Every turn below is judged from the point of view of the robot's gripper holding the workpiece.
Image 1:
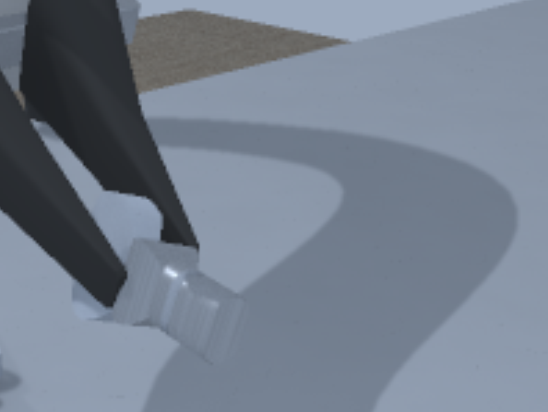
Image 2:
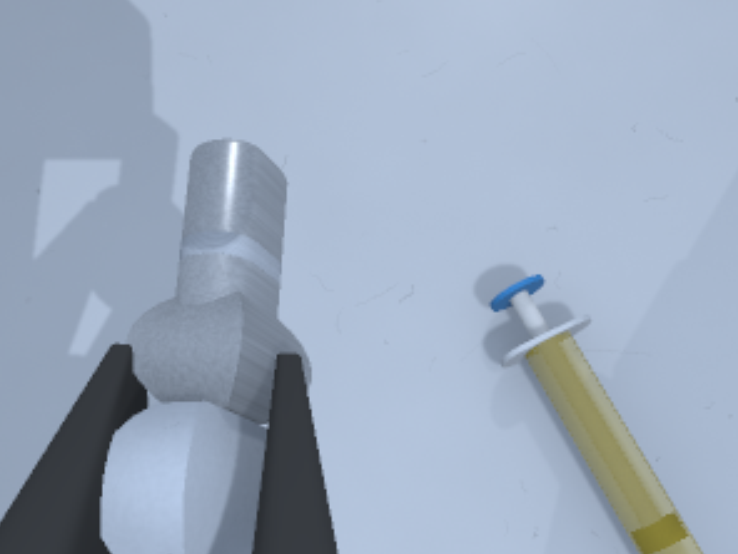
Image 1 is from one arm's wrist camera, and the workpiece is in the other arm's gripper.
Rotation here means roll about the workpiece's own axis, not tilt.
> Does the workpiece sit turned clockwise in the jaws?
no
